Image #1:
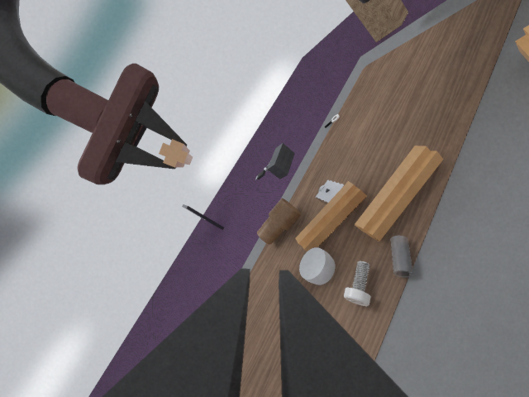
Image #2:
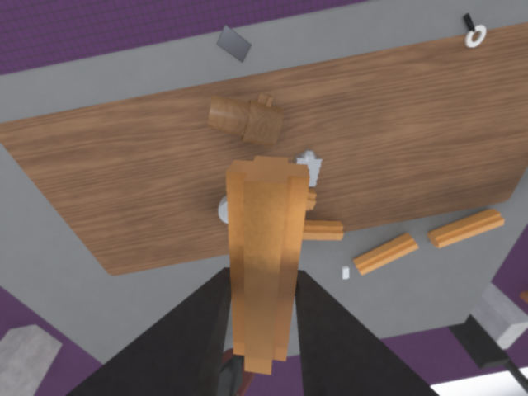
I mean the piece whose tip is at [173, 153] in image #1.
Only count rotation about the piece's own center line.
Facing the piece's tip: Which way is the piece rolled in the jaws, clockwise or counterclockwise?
Counterclockwise
